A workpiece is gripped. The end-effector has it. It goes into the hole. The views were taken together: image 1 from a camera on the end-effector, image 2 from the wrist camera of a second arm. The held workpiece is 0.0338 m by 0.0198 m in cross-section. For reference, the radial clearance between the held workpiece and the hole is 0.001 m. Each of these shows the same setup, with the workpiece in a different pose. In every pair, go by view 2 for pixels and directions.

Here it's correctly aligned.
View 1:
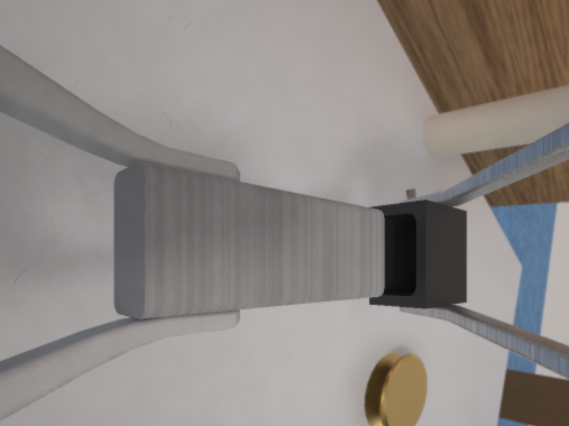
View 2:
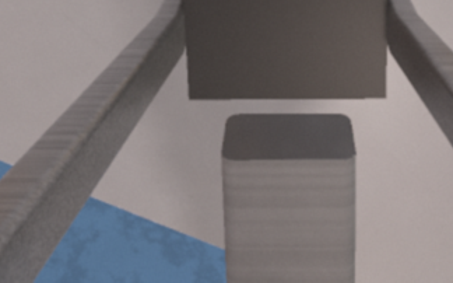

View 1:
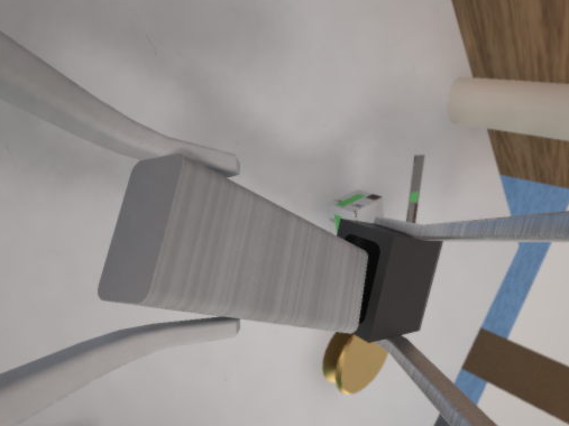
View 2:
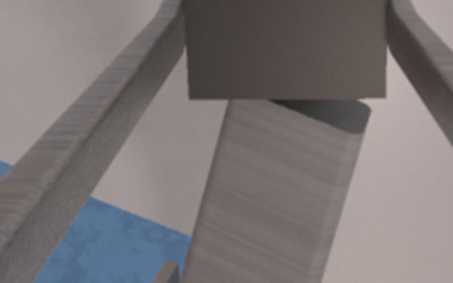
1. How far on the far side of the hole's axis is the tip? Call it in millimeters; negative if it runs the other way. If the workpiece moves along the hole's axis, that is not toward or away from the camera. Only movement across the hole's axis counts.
-2.1

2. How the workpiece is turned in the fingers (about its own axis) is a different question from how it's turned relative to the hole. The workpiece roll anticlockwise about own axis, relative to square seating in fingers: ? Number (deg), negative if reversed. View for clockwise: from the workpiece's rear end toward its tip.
-1

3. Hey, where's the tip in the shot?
(303, 95)

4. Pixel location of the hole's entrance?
(287, 64)

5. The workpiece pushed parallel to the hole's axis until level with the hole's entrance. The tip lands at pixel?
(303, 68)

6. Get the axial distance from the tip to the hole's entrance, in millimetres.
7.3

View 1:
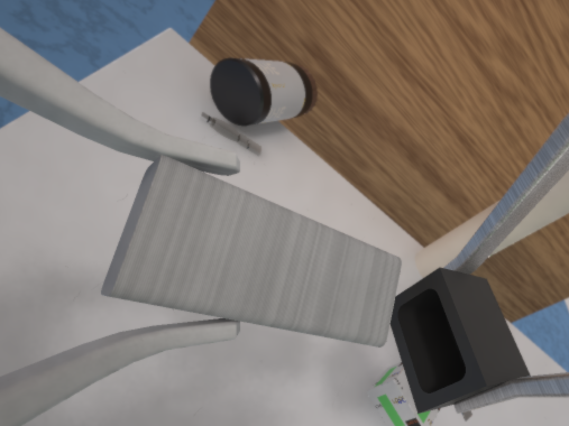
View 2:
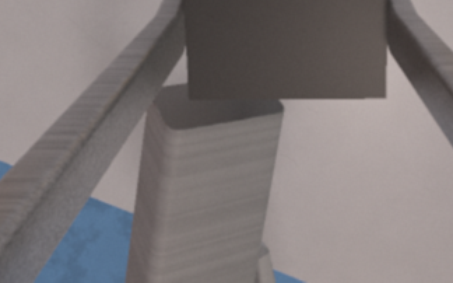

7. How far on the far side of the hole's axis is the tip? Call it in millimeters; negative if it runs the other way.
8.2

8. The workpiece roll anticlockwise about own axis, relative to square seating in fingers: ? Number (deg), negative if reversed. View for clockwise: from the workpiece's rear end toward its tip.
1

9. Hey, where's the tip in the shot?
(217, 99)

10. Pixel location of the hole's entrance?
(287, 64)

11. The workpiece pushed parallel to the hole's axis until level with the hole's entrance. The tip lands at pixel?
(215, 52)

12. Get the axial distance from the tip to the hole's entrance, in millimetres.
13.9
